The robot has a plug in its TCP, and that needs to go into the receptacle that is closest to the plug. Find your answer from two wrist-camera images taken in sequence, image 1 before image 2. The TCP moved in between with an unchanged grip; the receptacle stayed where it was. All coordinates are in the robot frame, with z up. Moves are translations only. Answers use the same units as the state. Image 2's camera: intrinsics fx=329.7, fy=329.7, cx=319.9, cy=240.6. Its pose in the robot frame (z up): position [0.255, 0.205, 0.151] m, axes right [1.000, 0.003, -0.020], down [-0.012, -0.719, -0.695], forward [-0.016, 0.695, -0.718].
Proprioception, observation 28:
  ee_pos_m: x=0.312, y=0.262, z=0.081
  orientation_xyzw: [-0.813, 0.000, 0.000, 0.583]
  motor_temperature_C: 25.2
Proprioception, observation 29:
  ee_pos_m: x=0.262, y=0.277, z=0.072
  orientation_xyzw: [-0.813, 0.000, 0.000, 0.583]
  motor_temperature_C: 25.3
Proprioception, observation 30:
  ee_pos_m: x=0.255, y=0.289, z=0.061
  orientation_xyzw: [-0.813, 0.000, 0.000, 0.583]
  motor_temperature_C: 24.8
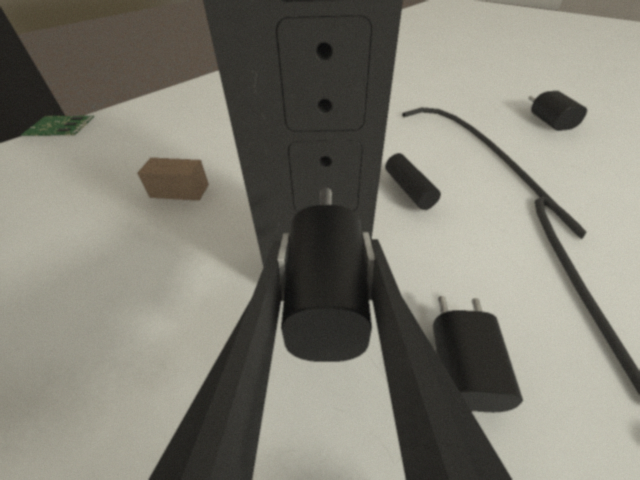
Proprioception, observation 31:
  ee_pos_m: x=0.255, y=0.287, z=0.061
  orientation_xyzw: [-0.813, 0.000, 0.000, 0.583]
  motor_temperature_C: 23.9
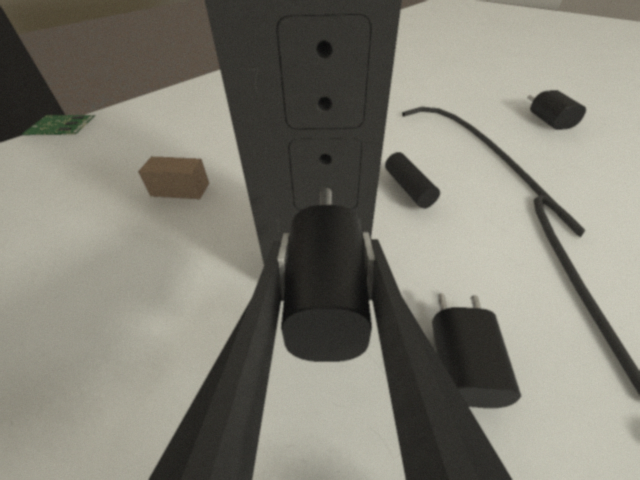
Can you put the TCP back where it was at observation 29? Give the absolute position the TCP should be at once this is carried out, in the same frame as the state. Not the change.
x=0.262, y=0.277, z=0.072

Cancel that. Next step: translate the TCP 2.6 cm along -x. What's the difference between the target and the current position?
x=-0.026, y=0.000, z=0.000

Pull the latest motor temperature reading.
23.9 C

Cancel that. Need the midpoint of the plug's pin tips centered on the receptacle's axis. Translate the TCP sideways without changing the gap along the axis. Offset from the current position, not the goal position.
x=0.000, y=0.000, z=0.000
